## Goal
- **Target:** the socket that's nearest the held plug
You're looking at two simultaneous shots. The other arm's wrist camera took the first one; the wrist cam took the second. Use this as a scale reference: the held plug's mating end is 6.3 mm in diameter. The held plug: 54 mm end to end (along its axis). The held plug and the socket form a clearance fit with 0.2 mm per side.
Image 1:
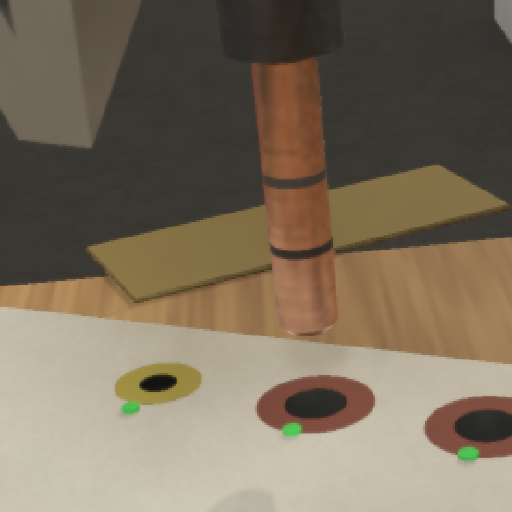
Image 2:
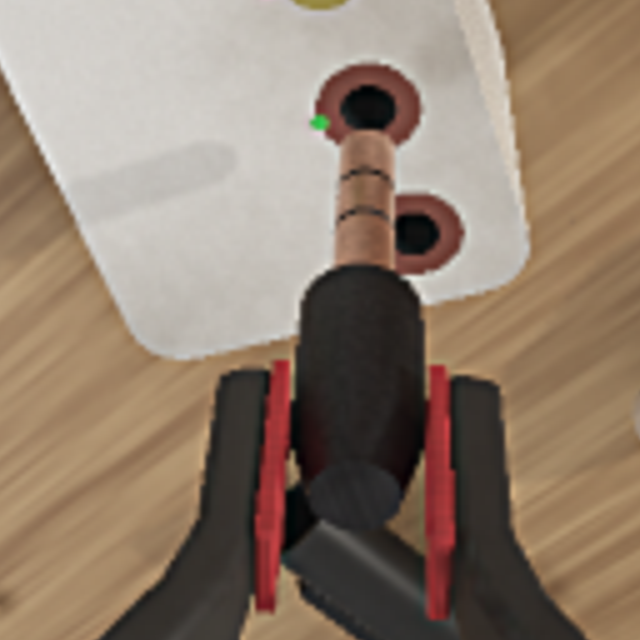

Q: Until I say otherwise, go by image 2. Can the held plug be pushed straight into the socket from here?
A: Yes. It's lined up and straight, so push it straight in.
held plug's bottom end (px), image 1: (308,327)
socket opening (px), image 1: (315,403)
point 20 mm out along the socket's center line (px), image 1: (300,228)
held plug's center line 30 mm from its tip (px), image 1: (282,45)
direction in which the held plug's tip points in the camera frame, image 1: [0.07, 0.92, 0.39]
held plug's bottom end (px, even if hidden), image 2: (367,148)
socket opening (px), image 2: (368,109)
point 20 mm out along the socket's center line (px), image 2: (366,203)
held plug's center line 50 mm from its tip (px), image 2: (356,460)
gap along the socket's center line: 9.0 mm
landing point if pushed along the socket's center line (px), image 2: (368,109)
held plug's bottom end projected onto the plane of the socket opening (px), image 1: (315,403)
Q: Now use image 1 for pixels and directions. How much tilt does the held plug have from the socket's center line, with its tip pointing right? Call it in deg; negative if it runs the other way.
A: 0
